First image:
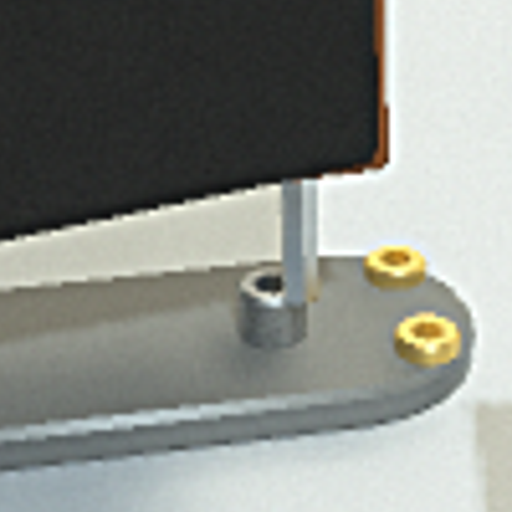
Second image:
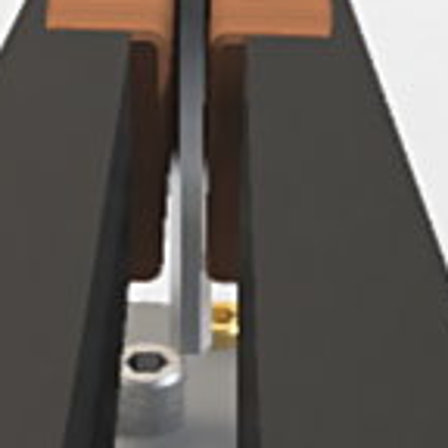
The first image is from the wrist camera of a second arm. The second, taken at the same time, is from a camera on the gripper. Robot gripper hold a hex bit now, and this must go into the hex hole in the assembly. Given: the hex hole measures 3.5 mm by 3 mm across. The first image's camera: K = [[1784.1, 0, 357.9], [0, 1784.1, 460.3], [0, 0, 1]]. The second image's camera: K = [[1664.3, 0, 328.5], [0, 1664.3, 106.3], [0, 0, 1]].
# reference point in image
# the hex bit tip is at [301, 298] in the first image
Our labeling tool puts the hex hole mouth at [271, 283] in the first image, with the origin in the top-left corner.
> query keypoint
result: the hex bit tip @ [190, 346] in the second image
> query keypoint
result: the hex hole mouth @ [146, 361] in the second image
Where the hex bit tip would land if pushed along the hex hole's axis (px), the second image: [190, 348]
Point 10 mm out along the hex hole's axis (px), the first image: [267, 176]
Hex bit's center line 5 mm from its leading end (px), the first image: [299, 245]
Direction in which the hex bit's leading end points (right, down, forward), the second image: [-0.04, 0.91, 0.40]
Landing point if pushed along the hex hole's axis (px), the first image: [301, 299]

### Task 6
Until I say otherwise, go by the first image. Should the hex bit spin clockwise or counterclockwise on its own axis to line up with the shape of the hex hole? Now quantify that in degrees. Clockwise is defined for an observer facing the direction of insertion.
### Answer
Hard to tell from this view: somewhere between 5° clockwise and 26° counterclockwise. A closer look or another angle would help.
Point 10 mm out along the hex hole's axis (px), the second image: [148, 245]

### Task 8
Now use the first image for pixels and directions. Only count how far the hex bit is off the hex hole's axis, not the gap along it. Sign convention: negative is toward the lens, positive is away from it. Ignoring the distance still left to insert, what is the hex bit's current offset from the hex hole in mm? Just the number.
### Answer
-2.9
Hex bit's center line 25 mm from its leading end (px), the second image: [192, 44]
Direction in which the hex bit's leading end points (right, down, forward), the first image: [0.01, 0.82, 0.58]

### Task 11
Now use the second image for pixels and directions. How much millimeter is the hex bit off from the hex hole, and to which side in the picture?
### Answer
3.3 mm to the right

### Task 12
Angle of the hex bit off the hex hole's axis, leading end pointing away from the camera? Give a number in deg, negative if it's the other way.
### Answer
0

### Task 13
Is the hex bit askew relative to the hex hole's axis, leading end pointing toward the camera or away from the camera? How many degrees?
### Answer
0°
